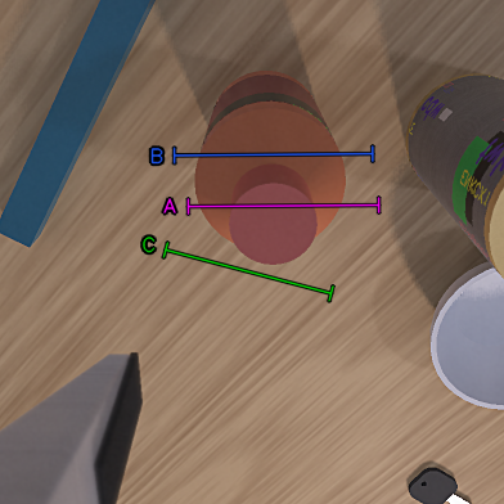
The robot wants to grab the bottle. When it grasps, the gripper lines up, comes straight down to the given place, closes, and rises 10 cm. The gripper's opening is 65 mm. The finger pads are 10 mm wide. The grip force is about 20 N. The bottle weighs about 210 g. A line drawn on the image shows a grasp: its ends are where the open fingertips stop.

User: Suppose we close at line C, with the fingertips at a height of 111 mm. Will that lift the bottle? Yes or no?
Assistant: No
